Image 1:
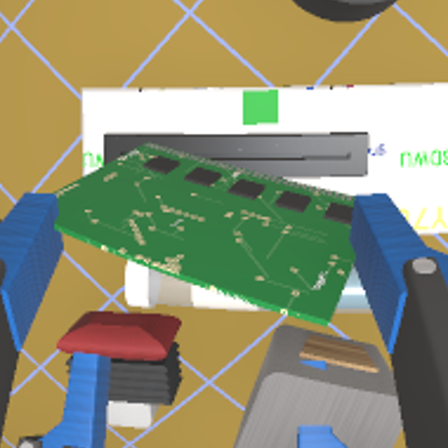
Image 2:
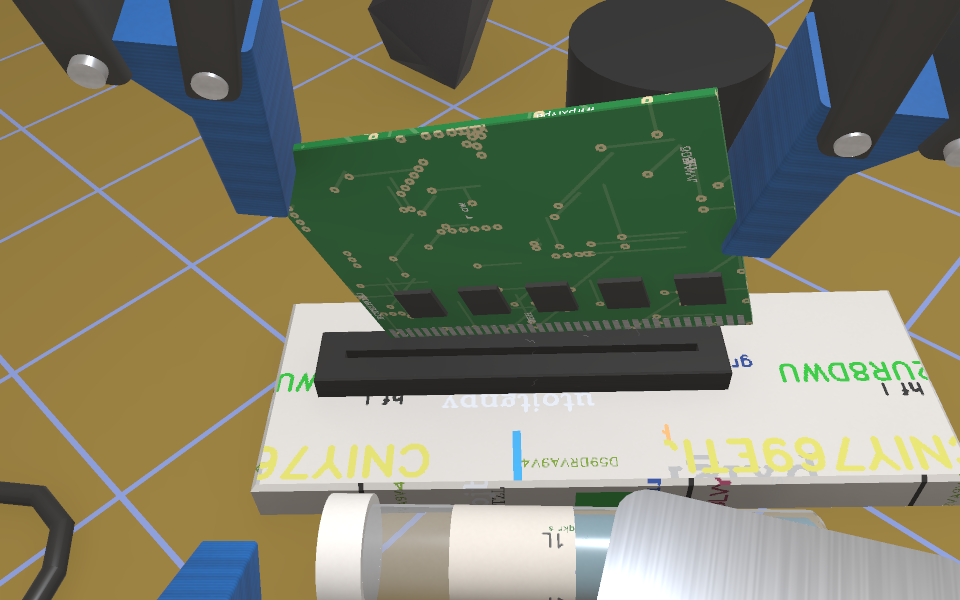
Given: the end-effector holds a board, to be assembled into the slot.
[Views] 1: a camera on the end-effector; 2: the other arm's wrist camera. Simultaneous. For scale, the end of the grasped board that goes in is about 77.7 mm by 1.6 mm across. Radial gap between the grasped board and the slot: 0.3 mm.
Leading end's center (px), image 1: (254, 173)
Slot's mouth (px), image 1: (232, 157)
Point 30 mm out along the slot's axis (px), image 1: (222, 171)
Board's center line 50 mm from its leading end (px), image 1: (181, 243)
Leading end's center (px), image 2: (558, 328)
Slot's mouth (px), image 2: (520, 350)
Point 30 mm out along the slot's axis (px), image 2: (519, 250)
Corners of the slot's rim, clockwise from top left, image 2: (351, 350), (691, 343), (693, 351), (349, 357)
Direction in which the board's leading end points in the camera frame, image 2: [0.33, 0.52, 0.79]
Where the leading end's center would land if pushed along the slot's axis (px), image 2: (557, 363)
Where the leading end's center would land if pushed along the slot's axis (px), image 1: (256, 168)
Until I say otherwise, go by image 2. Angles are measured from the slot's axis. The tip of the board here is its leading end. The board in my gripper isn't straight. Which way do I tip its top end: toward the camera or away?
Away from the camera.
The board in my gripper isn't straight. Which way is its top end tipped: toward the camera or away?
Toward the camera.
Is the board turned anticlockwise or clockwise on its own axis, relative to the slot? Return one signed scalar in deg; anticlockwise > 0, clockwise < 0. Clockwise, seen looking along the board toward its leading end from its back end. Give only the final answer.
-11
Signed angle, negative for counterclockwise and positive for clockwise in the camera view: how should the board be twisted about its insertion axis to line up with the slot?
-11°
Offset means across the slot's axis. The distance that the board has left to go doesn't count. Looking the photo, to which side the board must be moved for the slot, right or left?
Left
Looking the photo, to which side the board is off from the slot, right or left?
Right
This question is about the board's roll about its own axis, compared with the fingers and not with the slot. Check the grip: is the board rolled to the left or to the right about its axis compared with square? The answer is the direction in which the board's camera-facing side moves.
Left
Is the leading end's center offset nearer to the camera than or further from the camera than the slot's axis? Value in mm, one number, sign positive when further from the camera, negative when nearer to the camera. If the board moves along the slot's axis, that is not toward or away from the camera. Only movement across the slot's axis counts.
-3
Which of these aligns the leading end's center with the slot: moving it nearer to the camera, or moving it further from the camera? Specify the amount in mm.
Further, 3 mm
